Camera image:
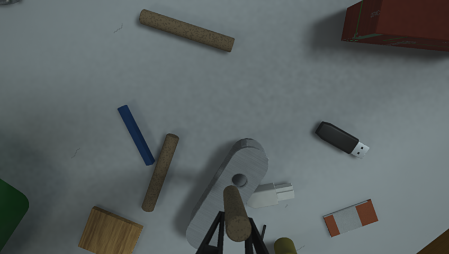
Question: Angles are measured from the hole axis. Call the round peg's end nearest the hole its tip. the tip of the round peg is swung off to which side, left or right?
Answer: left
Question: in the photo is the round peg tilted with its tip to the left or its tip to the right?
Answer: left
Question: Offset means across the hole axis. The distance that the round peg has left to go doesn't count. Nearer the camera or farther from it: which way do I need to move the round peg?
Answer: Farther from it.
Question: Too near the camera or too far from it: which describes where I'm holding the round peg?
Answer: Too near the camera.
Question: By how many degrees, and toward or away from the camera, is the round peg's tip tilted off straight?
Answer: 15 degrees, away from the camera.
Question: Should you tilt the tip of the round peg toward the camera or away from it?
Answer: toward
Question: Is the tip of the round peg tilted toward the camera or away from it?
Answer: away
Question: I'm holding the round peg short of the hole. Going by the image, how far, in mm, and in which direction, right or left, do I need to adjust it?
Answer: 6.3 mm, right
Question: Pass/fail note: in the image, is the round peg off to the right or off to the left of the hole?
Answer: Off to the left
